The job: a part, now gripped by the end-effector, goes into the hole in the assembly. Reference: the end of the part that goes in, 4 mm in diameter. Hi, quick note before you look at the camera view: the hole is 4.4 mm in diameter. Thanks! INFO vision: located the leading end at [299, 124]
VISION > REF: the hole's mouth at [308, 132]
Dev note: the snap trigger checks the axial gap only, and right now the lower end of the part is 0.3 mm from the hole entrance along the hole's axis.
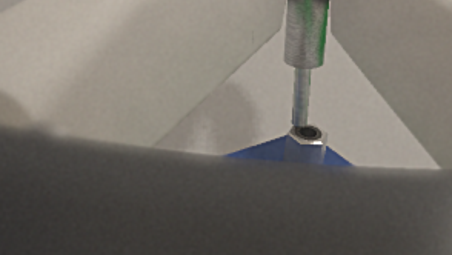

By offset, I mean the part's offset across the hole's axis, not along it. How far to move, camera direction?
2 mm toward the camera.
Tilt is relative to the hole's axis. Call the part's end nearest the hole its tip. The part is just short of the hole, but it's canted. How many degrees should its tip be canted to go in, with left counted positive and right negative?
+5°
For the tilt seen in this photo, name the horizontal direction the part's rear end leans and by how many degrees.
Left, 5°
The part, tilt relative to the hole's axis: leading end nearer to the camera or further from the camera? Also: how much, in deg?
2° nearer
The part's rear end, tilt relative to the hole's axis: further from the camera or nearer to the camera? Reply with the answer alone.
further
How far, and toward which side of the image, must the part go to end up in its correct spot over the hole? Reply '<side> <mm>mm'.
right 2mm
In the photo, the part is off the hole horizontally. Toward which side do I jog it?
The right side
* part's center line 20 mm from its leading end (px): [304, 52]
